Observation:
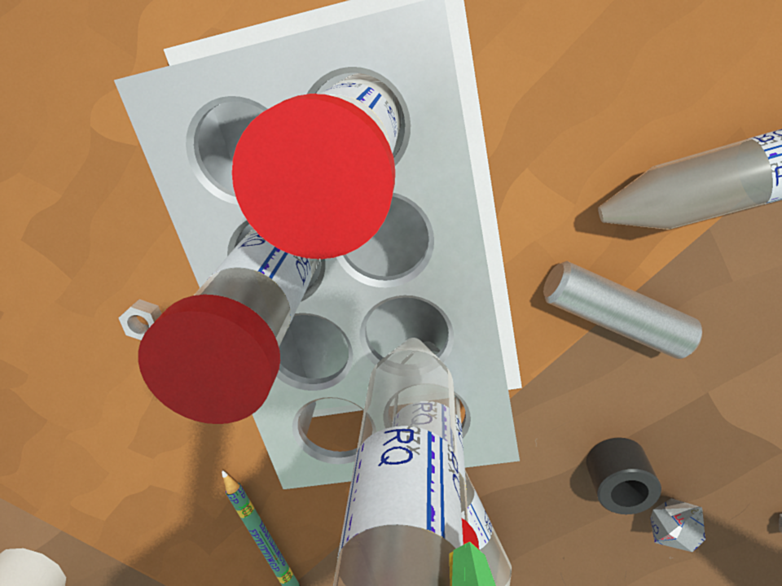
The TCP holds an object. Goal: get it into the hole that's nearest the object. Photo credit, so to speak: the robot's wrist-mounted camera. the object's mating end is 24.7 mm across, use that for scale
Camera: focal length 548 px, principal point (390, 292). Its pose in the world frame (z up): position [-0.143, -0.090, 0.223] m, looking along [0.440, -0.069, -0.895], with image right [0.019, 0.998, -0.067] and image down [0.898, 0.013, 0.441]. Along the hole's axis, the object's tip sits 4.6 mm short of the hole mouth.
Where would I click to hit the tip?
(413, 345)

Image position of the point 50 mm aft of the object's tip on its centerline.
(407, 452)

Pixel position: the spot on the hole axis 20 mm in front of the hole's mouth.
(403, 371)

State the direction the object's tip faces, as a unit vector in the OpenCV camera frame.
[0.07, -0.44, 0.90]

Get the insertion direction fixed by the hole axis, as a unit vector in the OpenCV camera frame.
[0.07, -0.44, 0.90]

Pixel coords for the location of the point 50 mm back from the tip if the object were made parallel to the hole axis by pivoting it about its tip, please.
(407, 452)

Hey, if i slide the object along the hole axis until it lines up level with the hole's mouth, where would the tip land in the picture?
(413, 338)

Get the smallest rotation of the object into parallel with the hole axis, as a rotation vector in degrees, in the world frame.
[0, 0, 0]

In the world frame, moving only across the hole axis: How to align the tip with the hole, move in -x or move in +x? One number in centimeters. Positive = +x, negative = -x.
0.0

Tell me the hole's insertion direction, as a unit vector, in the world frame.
[0.00, 0.00, -1.00]

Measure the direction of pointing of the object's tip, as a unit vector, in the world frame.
[0.00, 0.00, -1.00]
